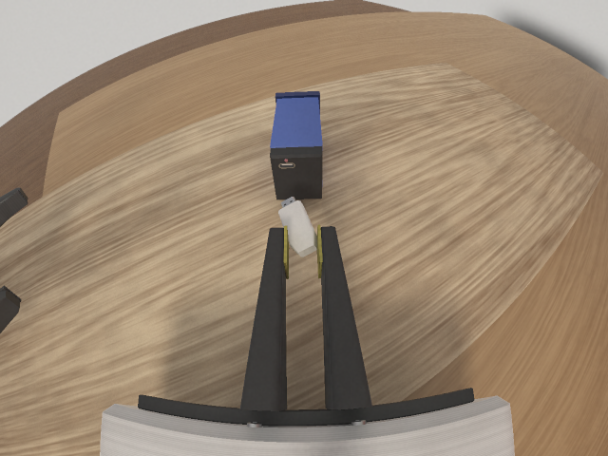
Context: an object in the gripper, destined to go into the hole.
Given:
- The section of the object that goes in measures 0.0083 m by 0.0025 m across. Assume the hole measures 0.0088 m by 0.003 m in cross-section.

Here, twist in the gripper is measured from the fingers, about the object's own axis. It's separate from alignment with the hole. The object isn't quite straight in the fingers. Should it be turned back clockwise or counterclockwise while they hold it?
It should be turned back clockwise, 22 degrees.
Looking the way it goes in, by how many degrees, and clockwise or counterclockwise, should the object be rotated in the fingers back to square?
It should be rotated 22° clockwise back to square.
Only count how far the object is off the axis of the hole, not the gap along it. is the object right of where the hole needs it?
yes
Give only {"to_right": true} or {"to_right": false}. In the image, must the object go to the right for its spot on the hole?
{"to_right": false}
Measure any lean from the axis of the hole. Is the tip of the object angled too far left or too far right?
Too far left
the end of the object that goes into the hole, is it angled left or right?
left
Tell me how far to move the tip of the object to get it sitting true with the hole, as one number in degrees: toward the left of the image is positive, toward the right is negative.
-16°
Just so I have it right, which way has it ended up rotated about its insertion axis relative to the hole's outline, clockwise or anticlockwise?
Anticlockwise
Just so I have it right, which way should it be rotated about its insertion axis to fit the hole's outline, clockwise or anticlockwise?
Clockwise
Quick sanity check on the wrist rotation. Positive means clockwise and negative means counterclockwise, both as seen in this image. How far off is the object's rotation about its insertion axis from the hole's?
-19°
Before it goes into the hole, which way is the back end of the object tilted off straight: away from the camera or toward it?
The back end is tilted 6° toward the camera.
